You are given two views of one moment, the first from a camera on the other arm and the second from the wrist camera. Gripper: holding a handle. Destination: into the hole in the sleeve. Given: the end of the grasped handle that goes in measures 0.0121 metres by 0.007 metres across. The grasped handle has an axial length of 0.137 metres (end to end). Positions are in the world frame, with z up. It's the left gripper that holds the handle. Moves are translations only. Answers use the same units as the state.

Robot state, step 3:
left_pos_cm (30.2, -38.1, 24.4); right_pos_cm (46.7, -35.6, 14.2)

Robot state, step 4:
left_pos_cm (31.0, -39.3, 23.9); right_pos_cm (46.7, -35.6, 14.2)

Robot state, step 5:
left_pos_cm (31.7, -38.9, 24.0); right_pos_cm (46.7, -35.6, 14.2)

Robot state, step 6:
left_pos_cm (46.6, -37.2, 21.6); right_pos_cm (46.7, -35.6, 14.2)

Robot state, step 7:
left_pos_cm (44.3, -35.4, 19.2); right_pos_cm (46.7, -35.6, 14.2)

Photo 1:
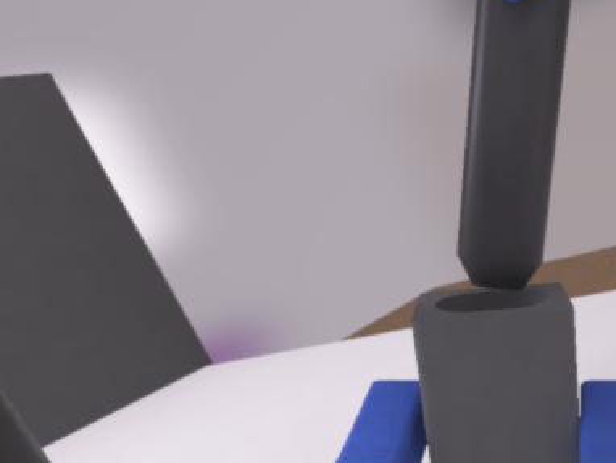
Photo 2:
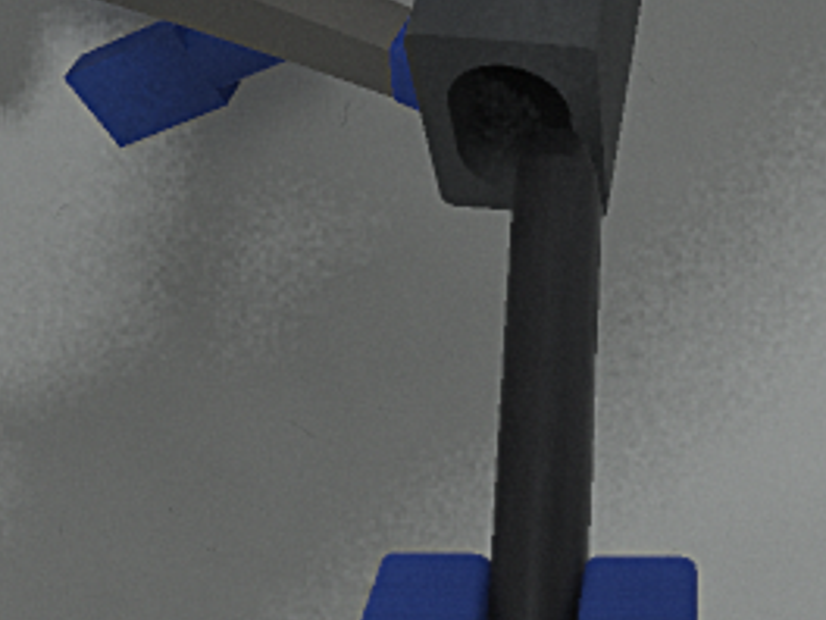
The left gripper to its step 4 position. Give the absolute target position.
(31.0, -39.3, 23.9)
